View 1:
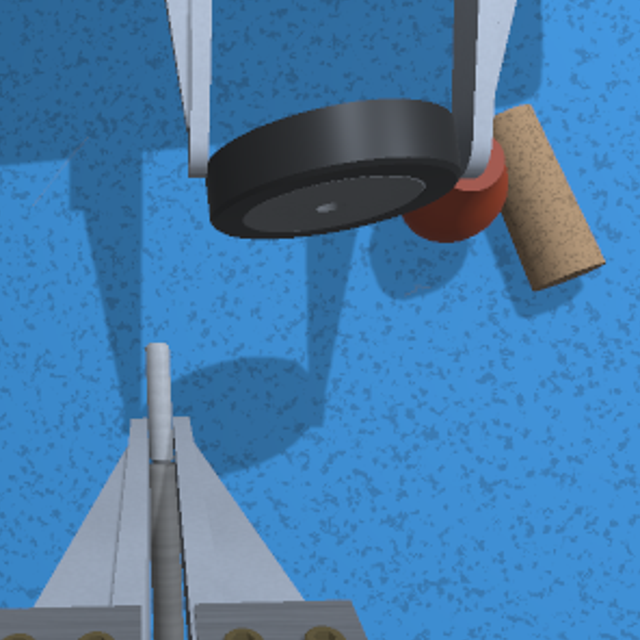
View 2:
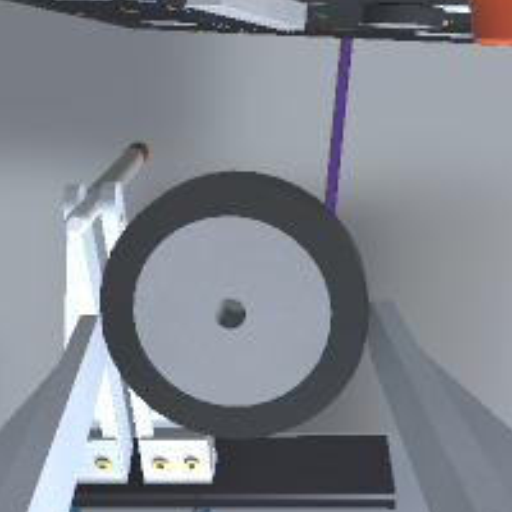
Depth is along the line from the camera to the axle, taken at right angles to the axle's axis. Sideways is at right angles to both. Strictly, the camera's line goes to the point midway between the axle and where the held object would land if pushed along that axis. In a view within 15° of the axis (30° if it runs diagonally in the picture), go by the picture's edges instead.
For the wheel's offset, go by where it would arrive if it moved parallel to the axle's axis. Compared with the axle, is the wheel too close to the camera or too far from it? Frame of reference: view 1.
Too close

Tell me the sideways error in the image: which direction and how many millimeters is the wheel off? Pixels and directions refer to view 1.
Right, 32.9 mm

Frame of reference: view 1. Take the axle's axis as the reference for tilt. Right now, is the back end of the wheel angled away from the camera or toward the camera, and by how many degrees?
Away from the camera, 2.0 degrees

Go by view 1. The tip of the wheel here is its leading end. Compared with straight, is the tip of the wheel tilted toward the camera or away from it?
The tip is tilted 2.0° toward the camera.

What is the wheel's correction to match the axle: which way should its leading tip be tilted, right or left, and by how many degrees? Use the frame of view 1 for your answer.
Left, 4.6 degrees
